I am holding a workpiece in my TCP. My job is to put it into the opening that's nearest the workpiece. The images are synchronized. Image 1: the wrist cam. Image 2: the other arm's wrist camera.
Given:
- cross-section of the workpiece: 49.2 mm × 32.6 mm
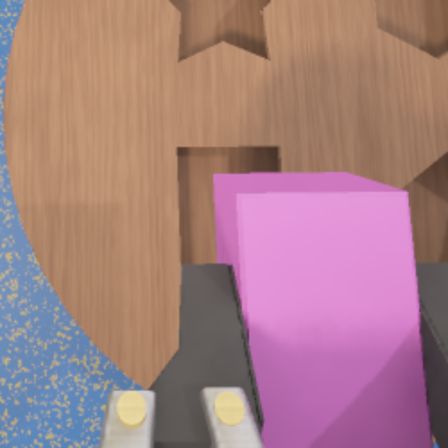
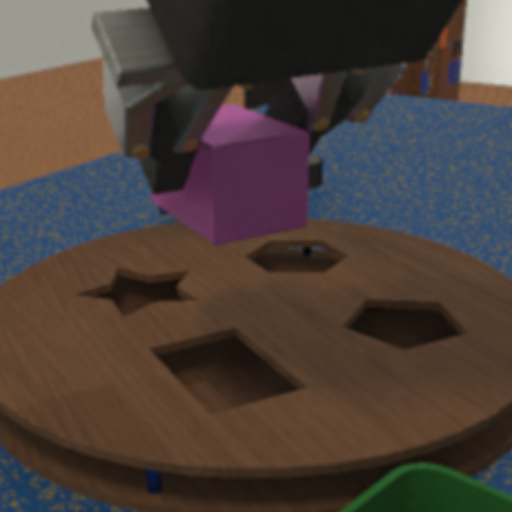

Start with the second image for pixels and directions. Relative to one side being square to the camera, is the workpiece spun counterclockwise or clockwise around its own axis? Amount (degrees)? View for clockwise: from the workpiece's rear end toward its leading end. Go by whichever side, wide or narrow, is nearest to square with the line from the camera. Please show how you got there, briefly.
Across its leading end, its midline runs from (183, 223) to (266, 207)
Square to the camera, that would run from (179, 216) to (272, 213)
So it's rolled about 26° counterclockwise
So: counterclockwise, 26°
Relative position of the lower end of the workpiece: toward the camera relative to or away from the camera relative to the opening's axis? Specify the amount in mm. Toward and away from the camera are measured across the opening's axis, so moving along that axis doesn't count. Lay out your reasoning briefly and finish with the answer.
The second image: leading end at (225, 215), opening at (224, 367)
The first image: leading end at (285, 277), opening at (232, 224)
Let g be the gap along the axis, d the offset away from the second image's camera, and s the offset to the right in the second image
s ≈ 1.8 mm
In the second image it looks 50.3 mm out along the axis: 0.88 g + 0.48 d = 50.3
In the first image it looks 1.8 mm across the axis (right is positive): 0.9 d + 0.43 s = 1.8
Solving: g = 56.5 mm, d = 1.1 mm
So: away, 1.1 mm
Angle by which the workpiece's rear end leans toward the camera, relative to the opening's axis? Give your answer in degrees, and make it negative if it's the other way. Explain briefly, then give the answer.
If it were straight, the workpiece would be seen about 71° from end-on
It's seen about 71° from end-on
Its rear end leans 71 - 71 = 0°
So: 0
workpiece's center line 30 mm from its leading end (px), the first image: (332, 331)
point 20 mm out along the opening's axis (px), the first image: (244, 239)
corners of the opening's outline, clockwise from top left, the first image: (176, 147), (280, 145), (290, 306), (182, 307)
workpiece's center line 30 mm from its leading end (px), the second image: (223, 124)
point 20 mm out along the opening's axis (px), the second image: (223, 316)
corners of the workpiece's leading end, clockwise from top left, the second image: (155, 204), (234, 189), (303, 227), (215, 245)
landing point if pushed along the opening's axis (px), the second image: (229, 365)
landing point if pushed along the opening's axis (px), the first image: (238, 224)
